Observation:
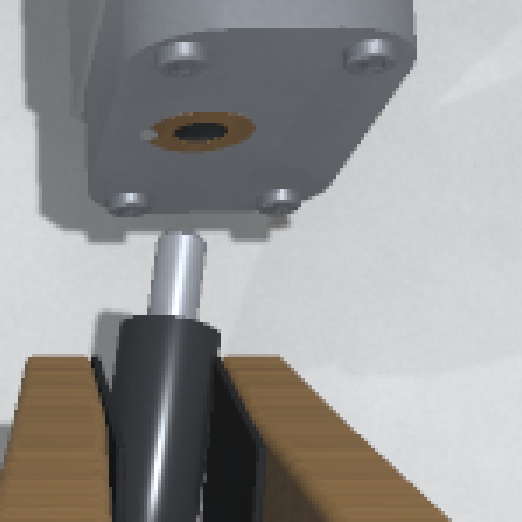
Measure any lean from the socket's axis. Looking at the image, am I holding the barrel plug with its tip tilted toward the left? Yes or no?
No

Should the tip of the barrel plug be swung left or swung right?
It should be swung left.

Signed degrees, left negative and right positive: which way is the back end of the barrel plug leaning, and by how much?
-10°

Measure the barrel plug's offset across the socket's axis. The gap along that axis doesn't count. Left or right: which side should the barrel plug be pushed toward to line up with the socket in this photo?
right

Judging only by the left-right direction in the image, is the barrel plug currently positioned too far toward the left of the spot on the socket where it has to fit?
Yes
